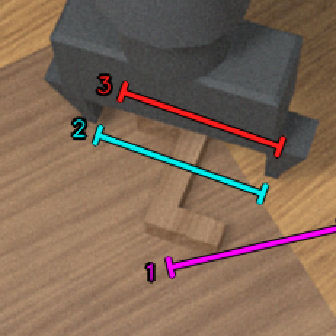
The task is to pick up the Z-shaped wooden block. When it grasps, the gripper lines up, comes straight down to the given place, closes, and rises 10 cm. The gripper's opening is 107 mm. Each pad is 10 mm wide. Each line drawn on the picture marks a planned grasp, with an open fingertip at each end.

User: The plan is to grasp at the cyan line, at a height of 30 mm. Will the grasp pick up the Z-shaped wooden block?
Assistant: No
